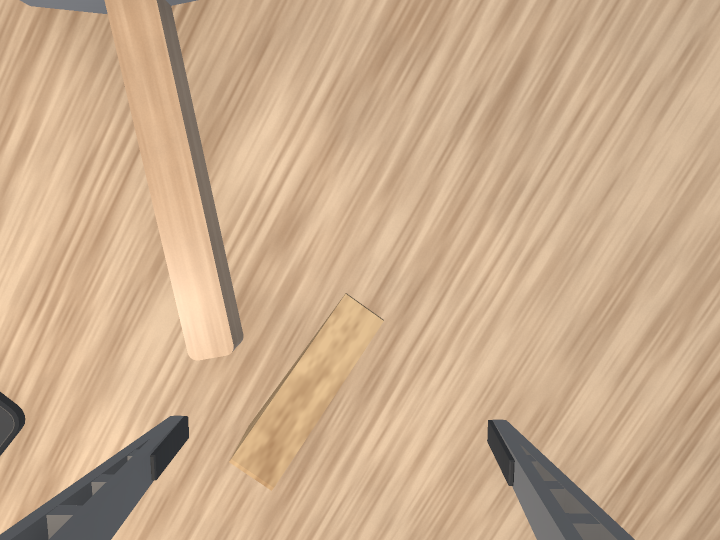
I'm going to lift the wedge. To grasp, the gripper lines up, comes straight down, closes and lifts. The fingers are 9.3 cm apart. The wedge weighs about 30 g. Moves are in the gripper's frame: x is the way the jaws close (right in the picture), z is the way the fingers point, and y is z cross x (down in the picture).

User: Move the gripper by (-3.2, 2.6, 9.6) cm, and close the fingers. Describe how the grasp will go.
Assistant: It slips out of the fingers as they lift.

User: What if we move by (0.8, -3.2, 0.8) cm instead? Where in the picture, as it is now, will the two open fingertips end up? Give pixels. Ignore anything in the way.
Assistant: (217, 322) and (509, 324)

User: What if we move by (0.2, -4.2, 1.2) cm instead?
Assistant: (204, 287) and (491, 289)
